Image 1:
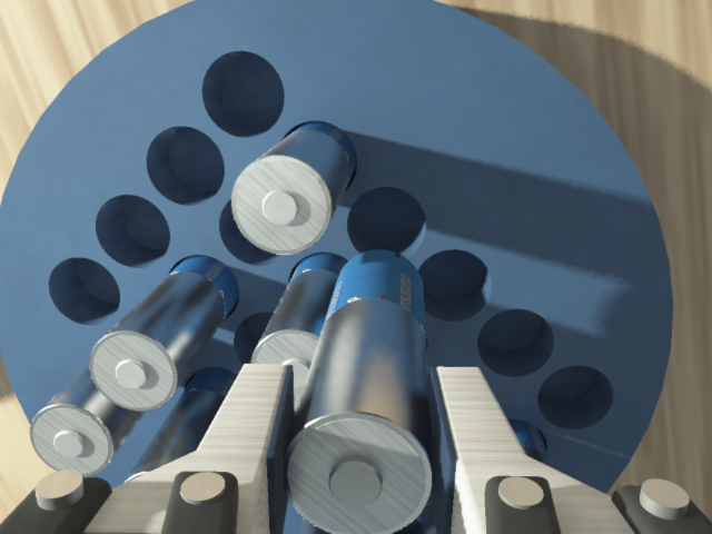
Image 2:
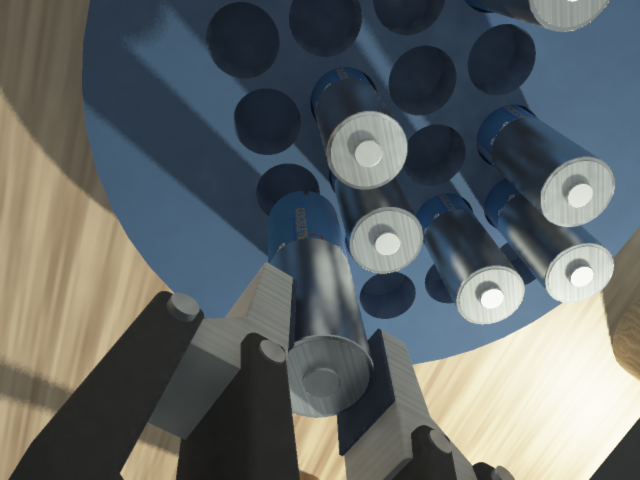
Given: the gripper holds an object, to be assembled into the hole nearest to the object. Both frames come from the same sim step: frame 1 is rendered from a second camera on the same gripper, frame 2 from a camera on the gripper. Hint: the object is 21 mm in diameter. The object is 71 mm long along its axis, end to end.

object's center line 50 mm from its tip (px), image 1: (365, 400)
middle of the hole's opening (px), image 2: (288, 193)
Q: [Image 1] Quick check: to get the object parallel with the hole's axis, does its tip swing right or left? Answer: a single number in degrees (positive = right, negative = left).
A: 0
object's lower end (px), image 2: (303, 222)
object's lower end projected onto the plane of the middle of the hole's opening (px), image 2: (298, 180)
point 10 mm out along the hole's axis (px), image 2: (288, 204)
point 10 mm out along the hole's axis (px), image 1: (385, 235)
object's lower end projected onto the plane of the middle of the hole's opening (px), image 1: (385, 246)
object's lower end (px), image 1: (379, 290)
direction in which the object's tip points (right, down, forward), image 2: [-0.08, -0.47, 0.88]
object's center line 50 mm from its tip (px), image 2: (314, 318)
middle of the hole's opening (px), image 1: (386, 225)
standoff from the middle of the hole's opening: 34.8 mm
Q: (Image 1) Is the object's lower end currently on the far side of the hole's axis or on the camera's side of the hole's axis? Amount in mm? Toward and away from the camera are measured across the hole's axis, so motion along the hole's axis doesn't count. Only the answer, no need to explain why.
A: far side, 6.3 mm
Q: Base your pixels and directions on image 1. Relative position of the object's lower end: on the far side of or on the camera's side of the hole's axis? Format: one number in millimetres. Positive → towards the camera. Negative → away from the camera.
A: -6.3
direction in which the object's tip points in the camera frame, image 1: [0.08, -0.34, 0.94]
